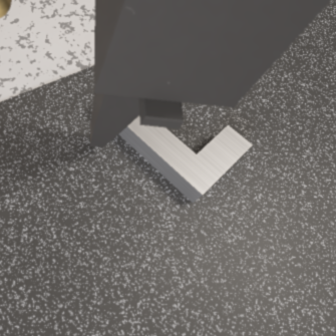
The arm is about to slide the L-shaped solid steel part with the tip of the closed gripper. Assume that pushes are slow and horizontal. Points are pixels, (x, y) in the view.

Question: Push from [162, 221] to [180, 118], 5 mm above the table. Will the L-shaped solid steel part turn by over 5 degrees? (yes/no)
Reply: yes
